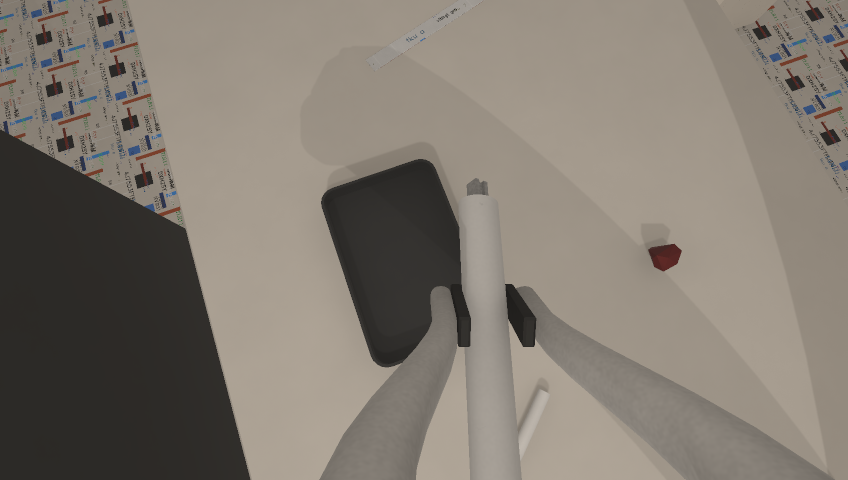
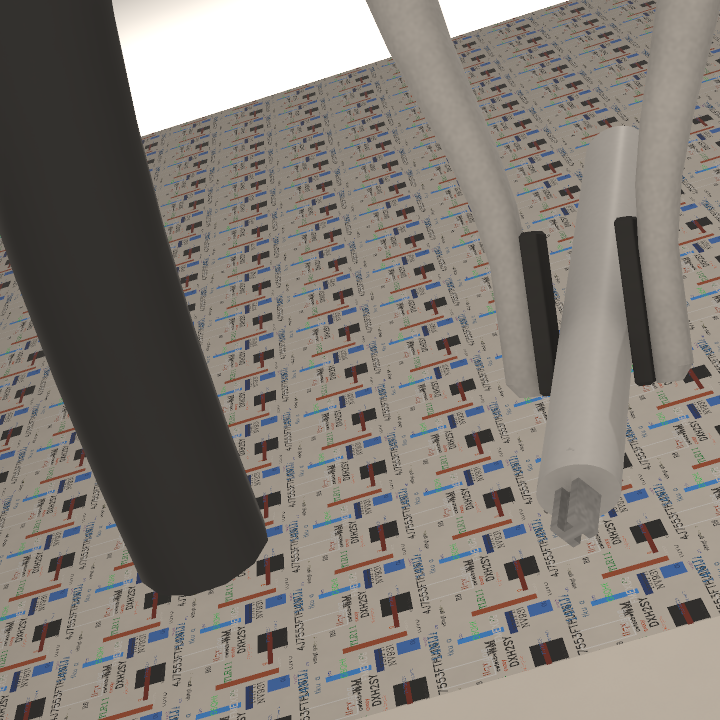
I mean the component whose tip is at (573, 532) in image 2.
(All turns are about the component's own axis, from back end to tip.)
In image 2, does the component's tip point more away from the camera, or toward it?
toward

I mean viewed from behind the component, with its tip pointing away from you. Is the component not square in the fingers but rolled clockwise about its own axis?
yes
